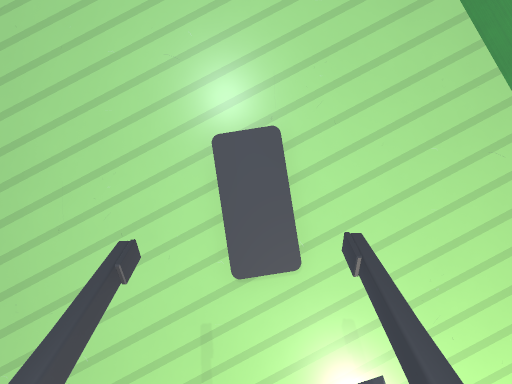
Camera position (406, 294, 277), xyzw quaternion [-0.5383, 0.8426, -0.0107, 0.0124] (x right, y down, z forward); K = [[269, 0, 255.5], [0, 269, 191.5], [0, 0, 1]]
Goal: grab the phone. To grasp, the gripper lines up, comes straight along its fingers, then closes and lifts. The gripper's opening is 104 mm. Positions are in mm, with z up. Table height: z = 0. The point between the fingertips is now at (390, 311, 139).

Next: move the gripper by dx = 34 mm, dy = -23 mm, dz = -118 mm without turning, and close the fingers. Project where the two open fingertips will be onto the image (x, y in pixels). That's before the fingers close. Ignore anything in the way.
(200, 183) and (310, 179)

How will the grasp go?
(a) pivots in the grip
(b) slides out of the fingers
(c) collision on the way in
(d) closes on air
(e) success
d

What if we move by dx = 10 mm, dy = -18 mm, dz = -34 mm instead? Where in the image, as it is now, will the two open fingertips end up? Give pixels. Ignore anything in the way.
(181, 211) and (344, 206)

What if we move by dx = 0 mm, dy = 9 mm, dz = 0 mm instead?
(123, 255) and (327, 248)

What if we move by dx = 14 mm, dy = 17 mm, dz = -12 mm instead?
(109, 233) and (296, 227)

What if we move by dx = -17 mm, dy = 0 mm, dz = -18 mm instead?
(164, 268) and (345, 262)
